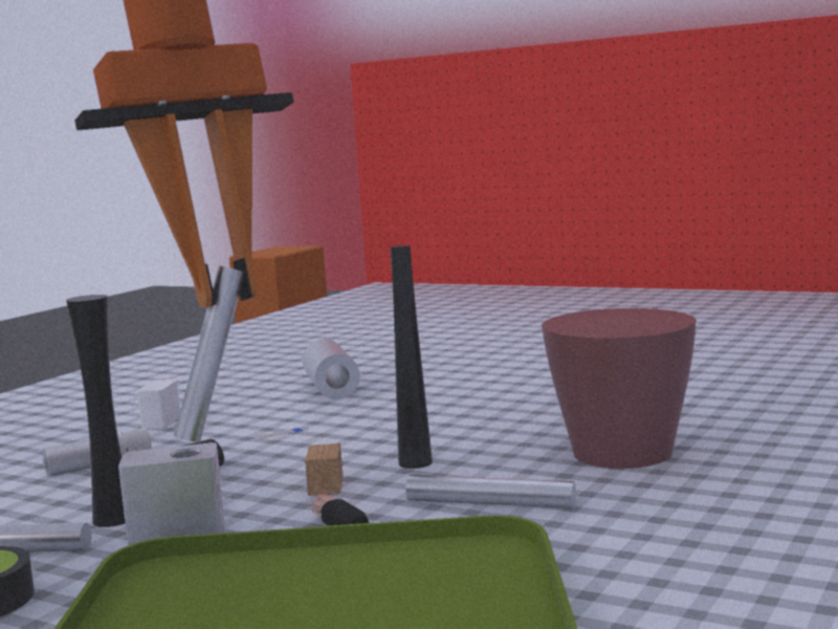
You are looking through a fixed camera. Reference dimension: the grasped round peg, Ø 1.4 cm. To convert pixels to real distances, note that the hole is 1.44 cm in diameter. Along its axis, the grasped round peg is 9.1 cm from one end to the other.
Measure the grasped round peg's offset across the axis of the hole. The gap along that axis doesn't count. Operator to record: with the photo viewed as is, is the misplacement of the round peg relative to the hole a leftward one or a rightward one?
Rightward

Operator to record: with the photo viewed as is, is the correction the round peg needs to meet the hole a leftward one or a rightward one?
Leftward

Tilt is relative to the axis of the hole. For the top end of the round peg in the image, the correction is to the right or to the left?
left

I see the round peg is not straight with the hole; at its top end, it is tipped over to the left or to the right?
It is tipped to the right.

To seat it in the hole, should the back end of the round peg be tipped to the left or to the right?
left

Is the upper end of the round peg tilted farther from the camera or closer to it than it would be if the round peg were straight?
farther

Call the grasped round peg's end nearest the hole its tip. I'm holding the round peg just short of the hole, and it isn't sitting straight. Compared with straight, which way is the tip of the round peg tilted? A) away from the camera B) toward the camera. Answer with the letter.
B

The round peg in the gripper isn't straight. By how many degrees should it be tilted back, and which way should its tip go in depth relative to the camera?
7°, tip away from the camera
